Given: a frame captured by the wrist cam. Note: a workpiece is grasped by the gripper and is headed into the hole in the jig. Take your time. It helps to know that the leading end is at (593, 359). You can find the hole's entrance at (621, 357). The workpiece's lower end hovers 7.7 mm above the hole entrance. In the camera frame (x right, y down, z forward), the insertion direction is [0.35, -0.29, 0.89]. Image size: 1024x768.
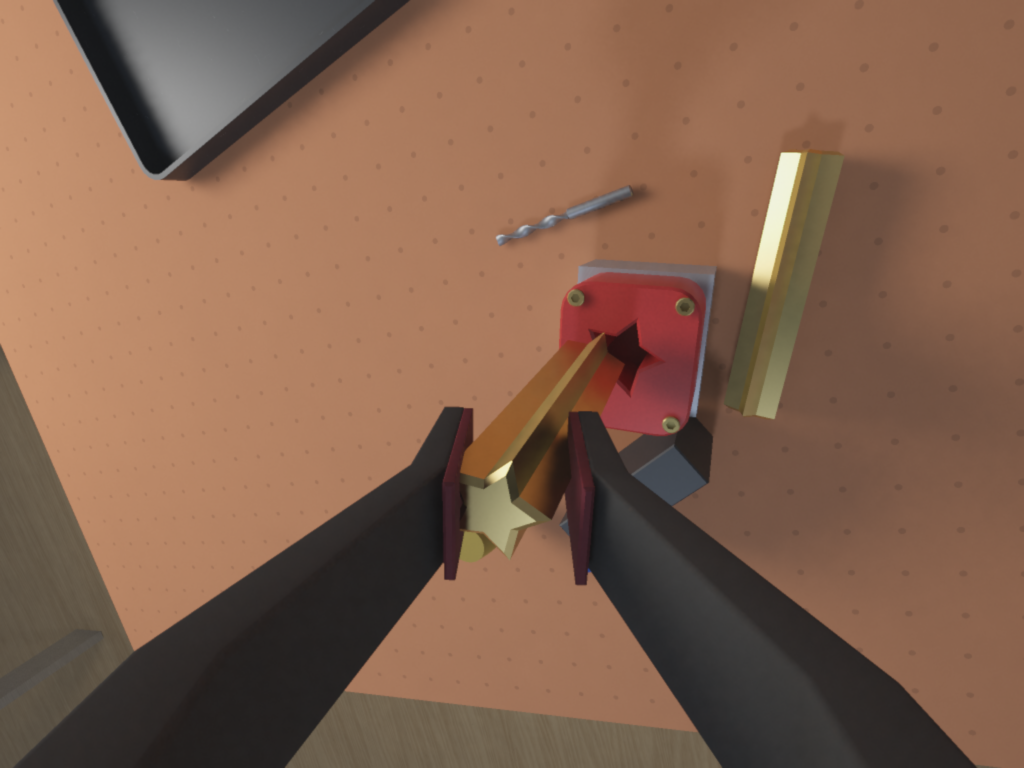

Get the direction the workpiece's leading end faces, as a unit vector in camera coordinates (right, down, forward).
[0.31, -0.31, 0.90]
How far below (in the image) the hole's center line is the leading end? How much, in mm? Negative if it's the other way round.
-0.4
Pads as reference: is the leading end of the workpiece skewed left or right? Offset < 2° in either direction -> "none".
Right
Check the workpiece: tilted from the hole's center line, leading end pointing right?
No
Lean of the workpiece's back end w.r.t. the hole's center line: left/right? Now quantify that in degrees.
2° right
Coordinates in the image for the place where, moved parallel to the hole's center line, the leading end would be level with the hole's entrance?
(598, 353)
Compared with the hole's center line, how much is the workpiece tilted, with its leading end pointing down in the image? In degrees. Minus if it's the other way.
-1
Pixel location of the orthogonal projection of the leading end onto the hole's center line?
(616, 363)
